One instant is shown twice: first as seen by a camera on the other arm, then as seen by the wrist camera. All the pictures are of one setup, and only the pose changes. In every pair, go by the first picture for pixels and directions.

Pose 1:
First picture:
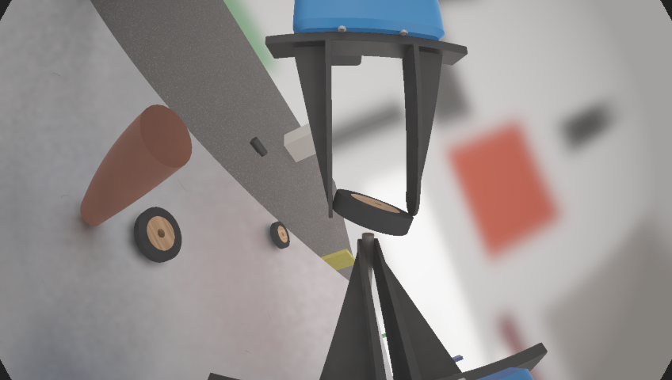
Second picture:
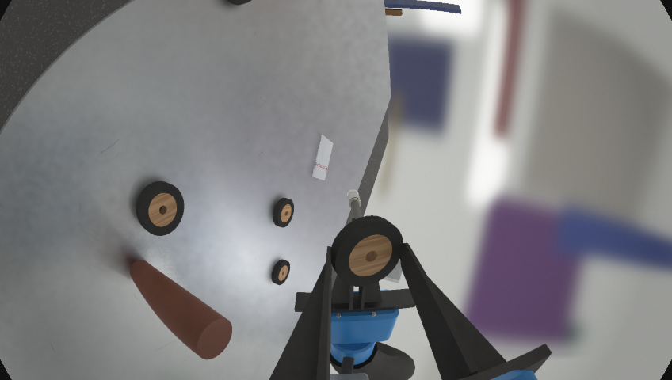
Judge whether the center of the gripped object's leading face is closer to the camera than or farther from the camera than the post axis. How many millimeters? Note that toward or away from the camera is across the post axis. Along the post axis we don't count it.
closer, 2.8 mm

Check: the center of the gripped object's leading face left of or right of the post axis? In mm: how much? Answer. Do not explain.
right, 0.7 mm
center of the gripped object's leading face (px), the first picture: (369, 219)
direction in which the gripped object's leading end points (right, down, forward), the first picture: [-0.32, 0.94, 0.13]

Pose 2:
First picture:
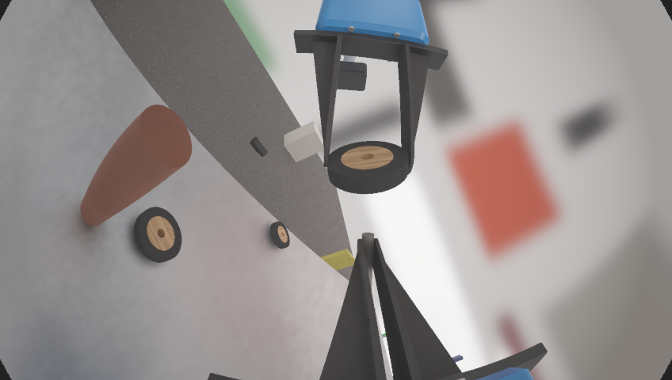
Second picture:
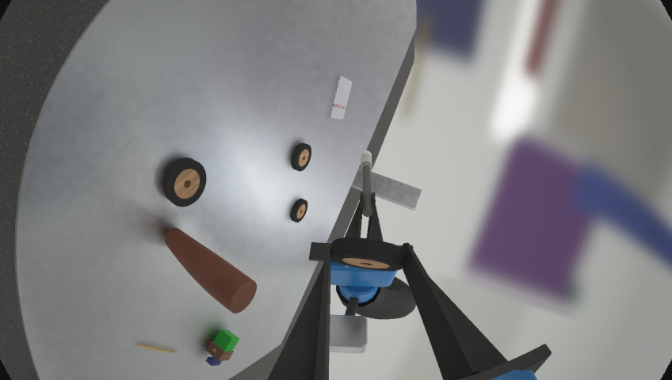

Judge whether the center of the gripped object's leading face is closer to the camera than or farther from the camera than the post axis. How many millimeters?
farther, 3.7 mm

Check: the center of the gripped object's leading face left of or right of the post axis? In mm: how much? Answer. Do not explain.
left, 0.4 mm
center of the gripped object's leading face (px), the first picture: (368, 172)
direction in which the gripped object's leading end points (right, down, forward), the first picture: [0.13, 0.83, 0.54]

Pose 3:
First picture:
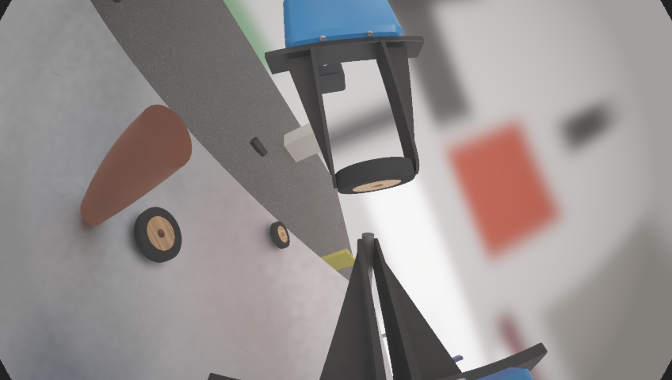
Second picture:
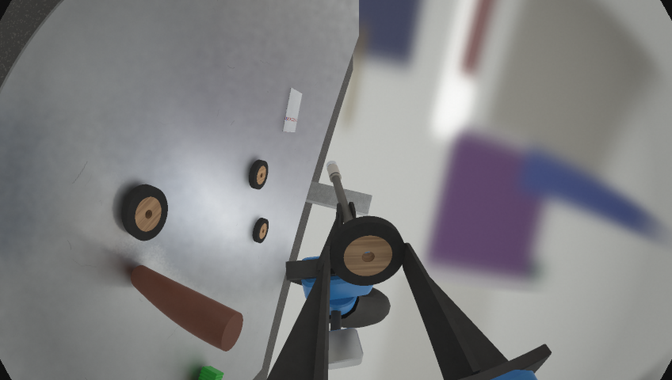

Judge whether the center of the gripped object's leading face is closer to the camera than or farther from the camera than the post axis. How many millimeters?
farther, 4.2 mm

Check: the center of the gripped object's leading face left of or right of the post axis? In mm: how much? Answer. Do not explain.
right, 4.7 mm
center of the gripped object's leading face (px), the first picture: (376, 186)
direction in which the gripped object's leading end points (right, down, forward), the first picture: [0.16, 0.97, -0.16]

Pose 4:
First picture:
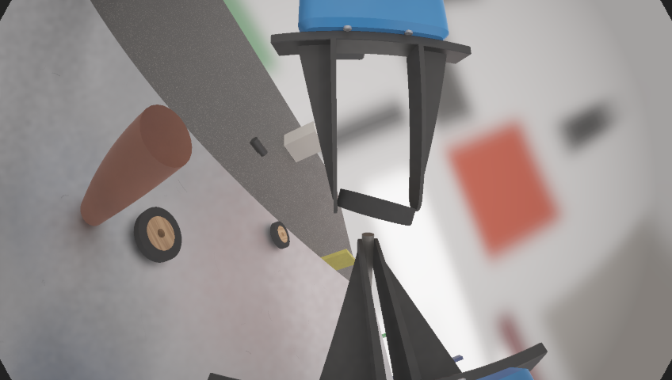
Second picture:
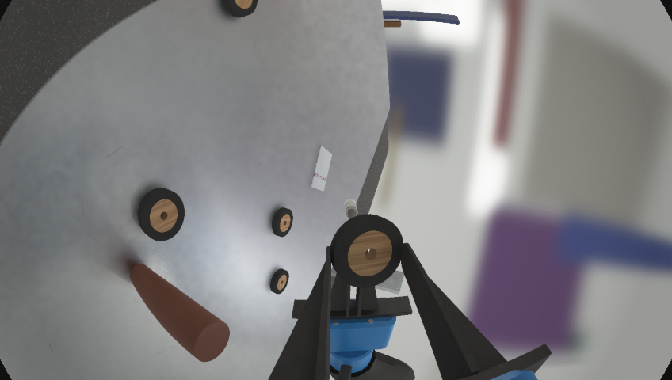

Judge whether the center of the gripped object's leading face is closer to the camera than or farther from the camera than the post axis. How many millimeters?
farther, 2.5 mm

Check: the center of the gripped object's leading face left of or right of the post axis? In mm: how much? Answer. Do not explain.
right, 3.1 mm
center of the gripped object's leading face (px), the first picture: (373, 215)
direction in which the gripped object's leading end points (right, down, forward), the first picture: [-0.27, 0.96, -0.01]

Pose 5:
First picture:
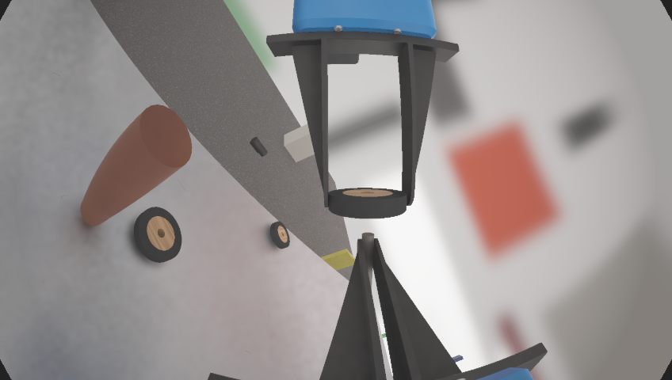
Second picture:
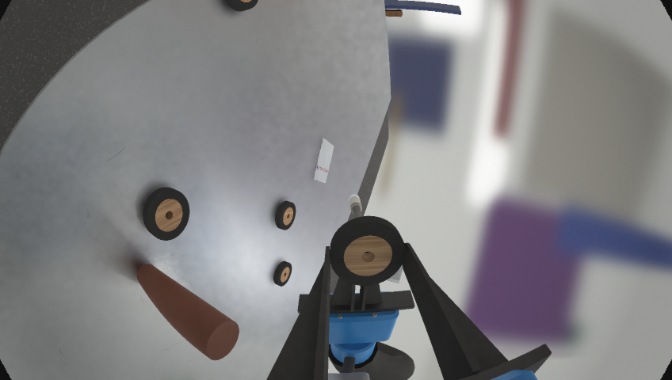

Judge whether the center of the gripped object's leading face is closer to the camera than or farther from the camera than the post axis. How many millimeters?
farther, 4.0 mm

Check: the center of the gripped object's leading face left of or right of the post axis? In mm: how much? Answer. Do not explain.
left, 0.7 mm
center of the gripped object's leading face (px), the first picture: (367, 209)
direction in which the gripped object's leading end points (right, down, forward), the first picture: [0.01, 0.99, 0.13]

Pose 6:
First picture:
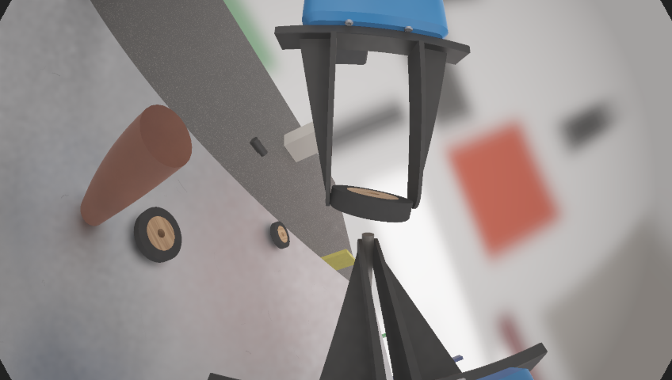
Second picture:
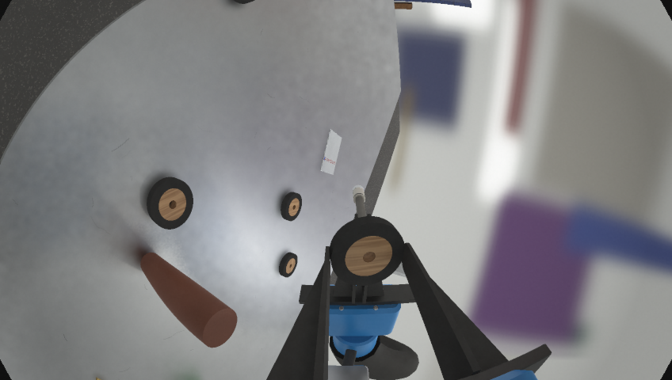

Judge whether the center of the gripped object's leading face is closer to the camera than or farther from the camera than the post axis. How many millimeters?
closer, 2.9 mm

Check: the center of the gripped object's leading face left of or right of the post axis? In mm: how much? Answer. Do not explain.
right, 0.4 mm
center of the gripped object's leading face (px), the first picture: (369, 210)
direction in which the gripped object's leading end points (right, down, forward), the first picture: [-0.17, 0.98, 0.13]
